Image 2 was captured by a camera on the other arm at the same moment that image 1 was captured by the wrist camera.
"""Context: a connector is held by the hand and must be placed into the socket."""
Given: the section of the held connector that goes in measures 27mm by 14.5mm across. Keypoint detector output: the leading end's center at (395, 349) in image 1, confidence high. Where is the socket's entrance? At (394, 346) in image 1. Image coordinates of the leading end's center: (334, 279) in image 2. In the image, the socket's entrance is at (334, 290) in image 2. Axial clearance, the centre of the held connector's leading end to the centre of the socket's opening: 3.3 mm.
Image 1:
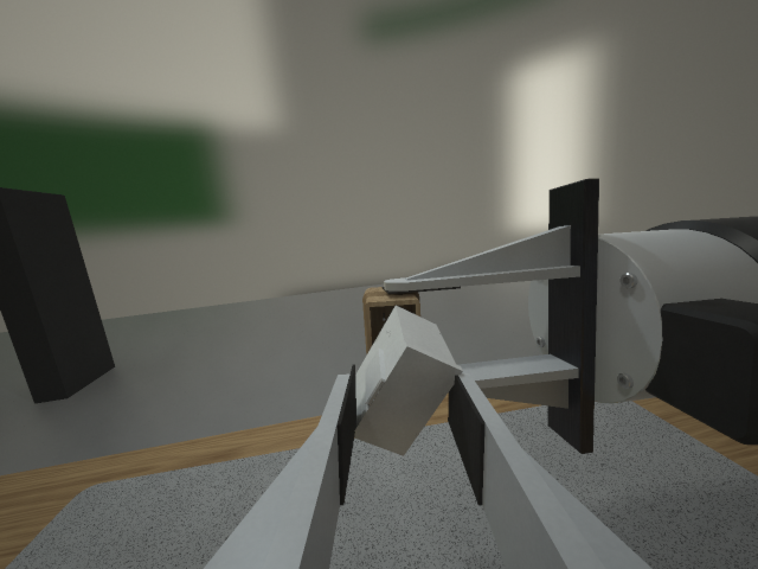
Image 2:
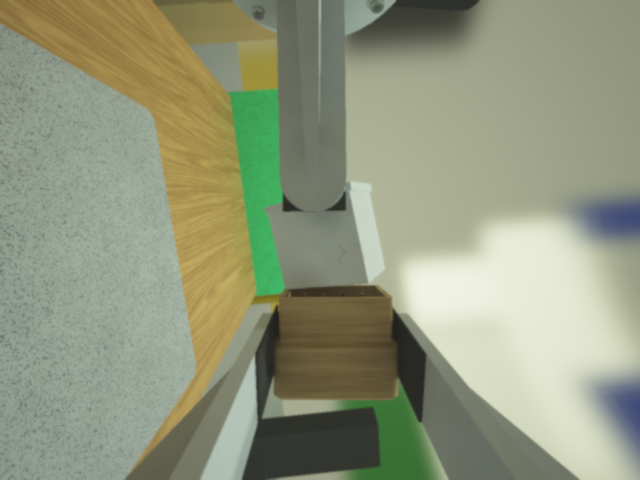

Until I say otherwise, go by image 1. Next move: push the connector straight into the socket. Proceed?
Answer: Not yet. Swing the connector's back end 12° towards the camera, pivoting on its leading end. Turn it 31° counterclockwise, as seen from its back end. Then slide it straight in.
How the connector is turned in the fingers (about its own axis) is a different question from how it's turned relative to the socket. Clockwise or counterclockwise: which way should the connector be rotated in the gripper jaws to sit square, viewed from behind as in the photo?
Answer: Counterclockwise
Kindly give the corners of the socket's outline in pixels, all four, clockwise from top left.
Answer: (369, 307), (415, 304), (419, 384), (375, 387)
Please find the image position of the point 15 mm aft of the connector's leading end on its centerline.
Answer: (400, 378)
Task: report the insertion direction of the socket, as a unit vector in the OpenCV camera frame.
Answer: [0.00, -0.12, 0.99]
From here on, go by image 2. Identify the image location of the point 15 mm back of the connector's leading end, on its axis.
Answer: (324, 230)
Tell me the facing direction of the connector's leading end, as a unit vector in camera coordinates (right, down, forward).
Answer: [0.21, 0.98, 0.05]
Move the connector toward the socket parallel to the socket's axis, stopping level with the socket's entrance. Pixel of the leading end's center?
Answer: (334, 290)
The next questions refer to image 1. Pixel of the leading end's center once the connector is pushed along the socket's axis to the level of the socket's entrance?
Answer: (394, 345)
